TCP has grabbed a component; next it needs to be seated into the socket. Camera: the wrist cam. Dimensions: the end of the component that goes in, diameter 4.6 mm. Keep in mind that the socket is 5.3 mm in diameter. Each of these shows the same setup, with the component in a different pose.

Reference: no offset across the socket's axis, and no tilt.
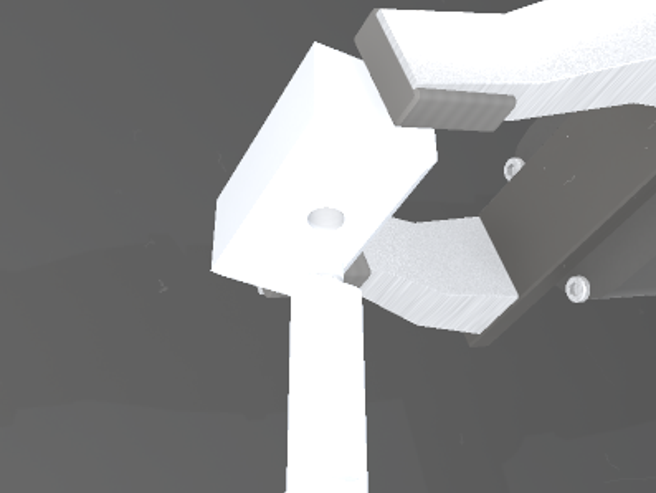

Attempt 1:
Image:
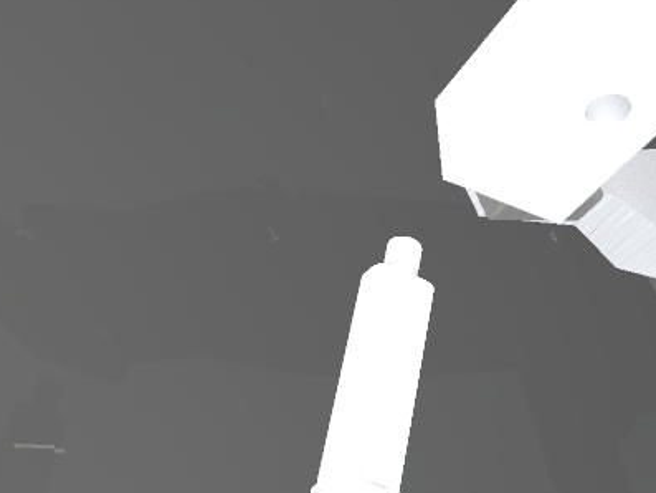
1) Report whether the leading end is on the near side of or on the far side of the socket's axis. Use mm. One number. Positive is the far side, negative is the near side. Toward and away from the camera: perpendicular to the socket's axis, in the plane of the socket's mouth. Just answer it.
+17.6
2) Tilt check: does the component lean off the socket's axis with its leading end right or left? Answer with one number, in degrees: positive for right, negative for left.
+13
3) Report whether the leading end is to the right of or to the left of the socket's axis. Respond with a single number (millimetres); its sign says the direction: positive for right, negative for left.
-26.7
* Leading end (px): (405, 246)
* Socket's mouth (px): (608, 112)
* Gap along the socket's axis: 0.6 mm

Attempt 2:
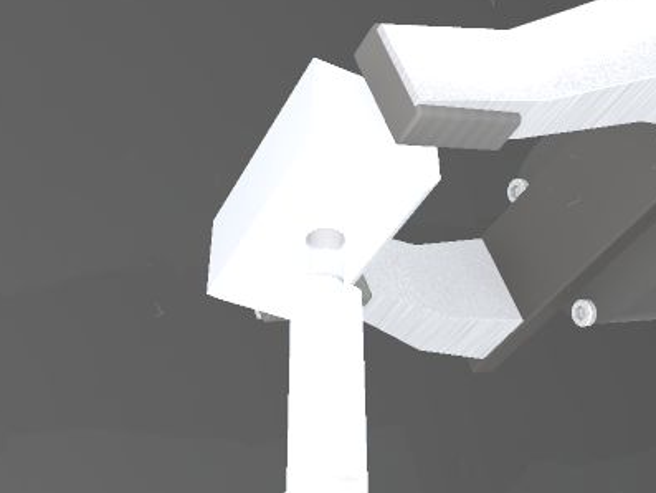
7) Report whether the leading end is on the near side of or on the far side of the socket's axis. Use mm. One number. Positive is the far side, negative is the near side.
+1.8
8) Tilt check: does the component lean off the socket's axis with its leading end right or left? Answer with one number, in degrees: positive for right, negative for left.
0
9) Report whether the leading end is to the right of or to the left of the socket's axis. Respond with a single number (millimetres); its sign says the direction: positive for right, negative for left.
+0.1
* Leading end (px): (326, 259)
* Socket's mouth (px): (325, 241)
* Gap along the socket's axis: 1.7 mm

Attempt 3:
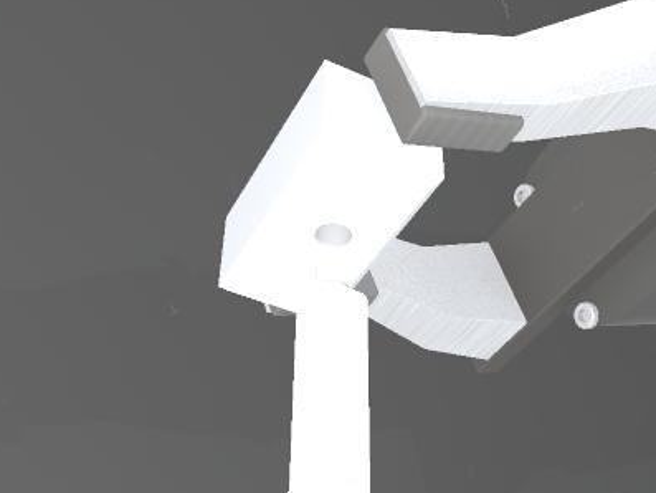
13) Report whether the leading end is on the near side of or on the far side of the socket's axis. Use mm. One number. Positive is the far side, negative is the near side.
-0.2
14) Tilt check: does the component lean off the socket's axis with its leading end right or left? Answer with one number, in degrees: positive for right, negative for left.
0
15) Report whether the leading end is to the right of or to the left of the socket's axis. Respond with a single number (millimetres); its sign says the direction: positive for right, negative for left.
0.0
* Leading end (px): (332, 266)
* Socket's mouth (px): (333, 237)
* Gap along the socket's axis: 5.8 mm

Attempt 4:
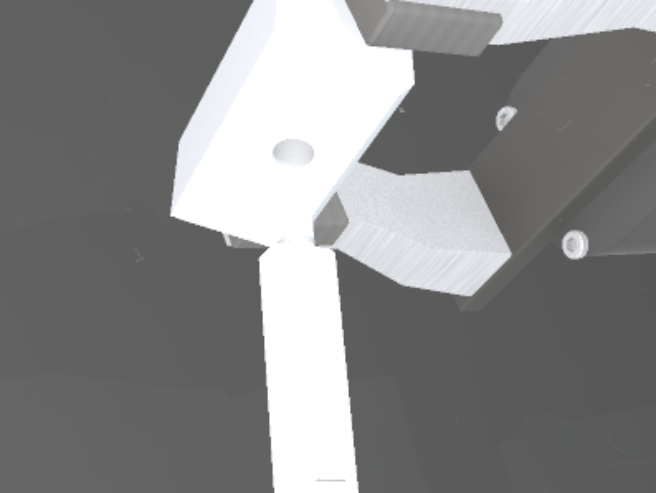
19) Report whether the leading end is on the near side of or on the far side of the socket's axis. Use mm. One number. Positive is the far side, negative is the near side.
+3.3
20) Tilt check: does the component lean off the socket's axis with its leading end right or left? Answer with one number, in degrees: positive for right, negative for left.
-5
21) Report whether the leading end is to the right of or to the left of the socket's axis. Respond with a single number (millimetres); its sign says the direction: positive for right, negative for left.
+0.2
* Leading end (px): (293, 213)
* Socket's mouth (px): (293, 154)
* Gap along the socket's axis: 7.1 mm

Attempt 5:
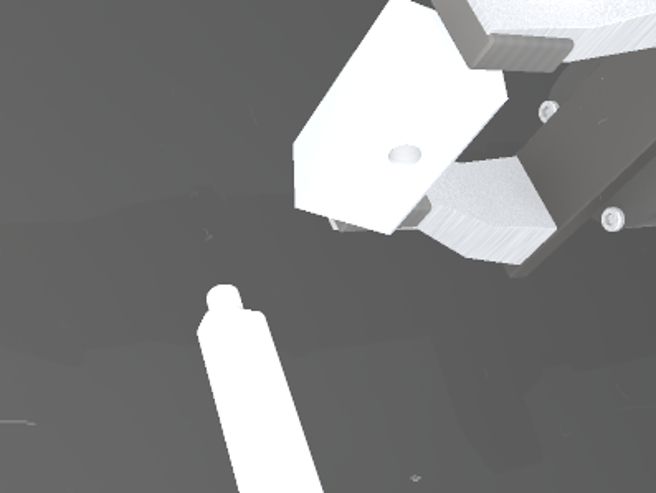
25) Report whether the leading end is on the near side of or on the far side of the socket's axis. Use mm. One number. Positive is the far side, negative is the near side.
-2.1
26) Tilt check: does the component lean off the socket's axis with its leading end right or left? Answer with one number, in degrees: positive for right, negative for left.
-14
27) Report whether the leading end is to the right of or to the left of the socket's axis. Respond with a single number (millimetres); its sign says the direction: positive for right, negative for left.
-28.0
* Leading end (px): (222, 295)
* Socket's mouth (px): (405, 156)
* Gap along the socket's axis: 26.5 mm

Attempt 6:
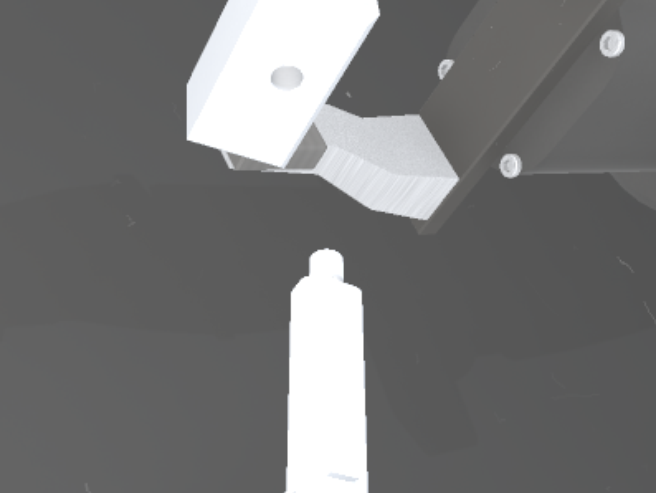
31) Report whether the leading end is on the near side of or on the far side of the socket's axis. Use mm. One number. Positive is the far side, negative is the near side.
-0.9
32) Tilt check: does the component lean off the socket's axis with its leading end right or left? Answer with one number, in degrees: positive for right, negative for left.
+5
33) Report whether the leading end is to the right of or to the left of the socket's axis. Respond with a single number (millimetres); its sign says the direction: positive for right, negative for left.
+2.9
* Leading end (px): (326, 259)
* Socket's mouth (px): (286, 79)
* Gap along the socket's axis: 39.9 mm

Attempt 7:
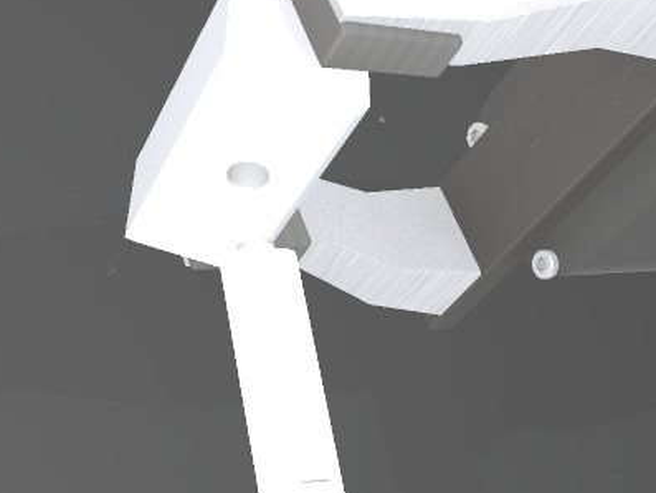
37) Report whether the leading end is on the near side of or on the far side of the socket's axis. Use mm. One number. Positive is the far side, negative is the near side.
+3.4
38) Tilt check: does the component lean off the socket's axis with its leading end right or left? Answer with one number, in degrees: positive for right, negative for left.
-12
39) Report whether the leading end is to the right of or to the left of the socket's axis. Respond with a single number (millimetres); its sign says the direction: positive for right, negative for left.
+0.5
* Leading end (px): (249, 216)
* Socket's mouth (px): (247, 177)
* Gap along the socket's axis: 3.5 mm
